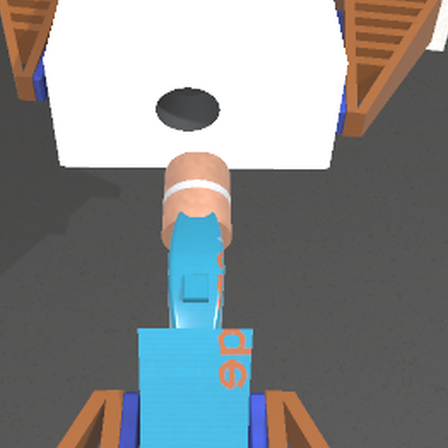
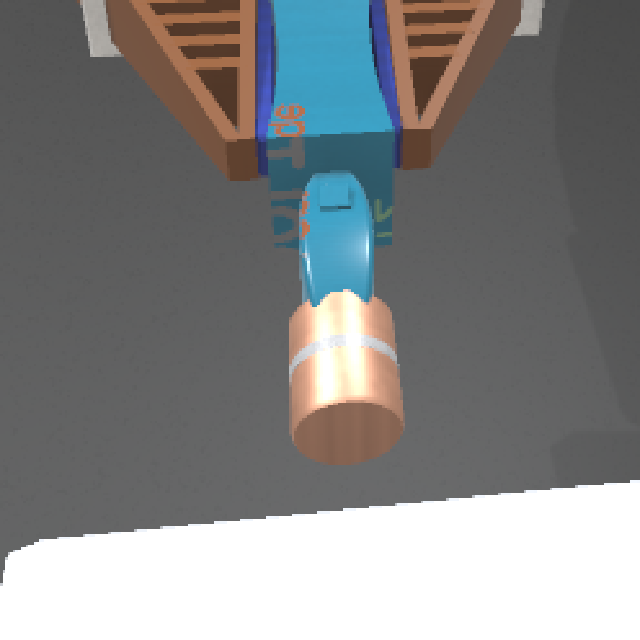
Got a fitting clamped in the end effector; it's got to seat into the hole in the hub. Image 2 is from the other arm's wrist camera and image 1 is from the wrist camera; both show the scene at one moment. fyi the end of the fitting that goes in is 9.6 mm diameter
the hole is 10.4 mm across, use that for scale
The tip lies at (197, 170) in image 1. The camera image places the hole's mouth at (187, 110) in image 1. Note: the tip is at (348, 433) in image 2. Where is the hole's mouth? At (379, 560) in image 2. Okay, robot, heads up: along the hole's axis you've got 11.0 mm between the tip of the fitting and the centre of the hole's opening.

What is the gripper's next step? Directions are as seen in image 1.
Shift the fitting 1.7 mm to the left and 0.7 mm nearer to the camera. Then slide it straight in.

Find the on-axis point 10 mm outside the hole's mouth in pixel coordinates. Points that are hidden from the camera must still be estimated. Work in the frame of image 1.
(186, 161)

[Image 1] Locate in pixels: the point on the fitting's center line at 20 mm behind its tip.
(195, 304)

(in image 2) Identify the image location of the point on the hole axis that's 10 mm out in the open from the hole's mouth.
(369, 437)

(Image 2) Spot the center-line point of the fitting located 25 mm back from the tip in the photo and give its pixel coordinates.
(333, 209)

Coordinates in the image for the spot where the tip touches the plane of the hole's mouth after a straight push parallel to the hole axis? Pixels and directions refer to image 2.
(357, 568)

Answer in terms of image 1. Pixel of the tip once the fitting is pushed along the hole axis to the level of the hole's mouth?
(198, 113)
